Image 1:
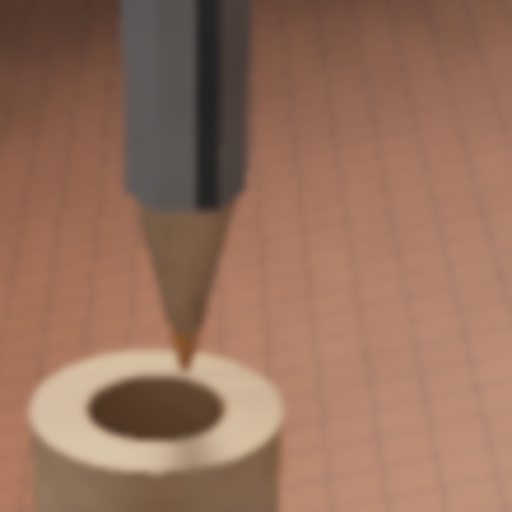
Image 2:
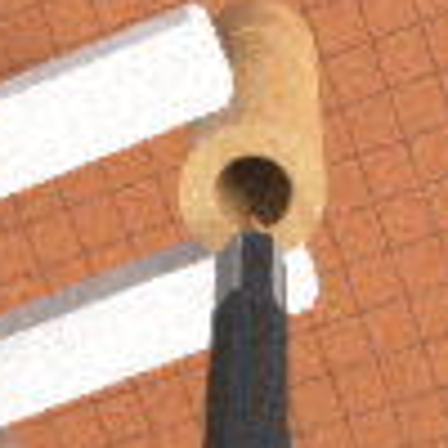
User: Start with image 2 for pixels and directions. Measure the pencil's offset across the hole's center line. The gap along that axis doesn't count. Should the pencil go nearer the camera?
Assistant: Yes
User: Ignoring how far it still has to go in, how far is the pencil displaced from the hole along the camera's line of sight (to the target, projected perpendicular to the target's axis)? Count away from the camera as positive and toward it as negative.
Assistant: +2.2 mm
